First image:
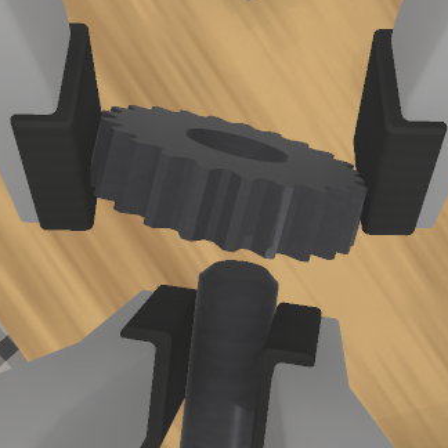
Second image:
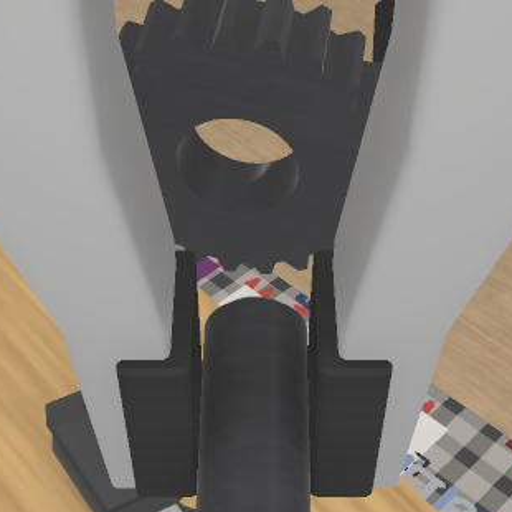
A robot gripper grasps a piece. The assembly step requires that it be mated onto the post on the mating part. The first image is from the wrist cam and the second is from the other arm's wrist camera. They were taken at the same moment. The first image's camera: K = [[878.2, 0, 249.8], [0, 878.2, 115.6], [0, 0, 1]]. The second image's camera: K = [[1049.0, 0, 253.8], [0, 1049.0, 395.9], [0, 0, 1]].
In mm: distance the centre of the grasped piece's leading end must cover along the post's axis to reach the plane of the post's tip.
13 mm
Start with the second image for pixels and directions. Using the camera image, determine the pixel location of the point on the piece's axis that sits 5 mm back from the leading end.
(244, 139)
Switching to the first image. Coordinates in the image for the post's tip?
(240, 269)
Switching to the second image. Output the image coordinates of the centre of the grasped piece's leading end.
(237, 167)
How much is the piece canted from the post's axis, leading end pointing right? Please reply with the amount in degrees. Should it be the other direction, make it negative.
-8
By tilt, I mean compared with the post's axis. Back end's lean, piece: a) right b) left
a
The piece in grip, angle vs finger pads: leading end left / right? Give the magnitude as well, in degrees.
Left, 13 deg
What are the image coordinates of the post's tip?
(255, 319)
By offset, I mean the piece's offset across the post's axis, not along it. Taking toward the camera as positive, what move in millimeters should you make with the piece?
-13 mm
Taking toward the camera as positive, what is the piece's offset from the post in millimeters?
13 mm
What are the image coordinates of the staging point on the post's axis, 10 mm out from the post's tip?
(256, 258)
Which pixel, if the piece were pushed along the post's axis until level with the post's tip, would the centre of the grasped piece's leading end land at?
(235, 249)
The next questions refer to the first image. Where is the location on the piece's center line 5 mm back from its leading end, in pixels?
(230, 172)
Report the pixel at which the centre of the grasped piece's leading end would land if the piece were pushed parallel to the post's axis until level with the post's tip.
(210, 295)
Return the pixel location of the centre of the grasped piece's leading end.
(221, 206)
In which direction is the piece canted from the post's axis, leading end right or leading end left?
Left
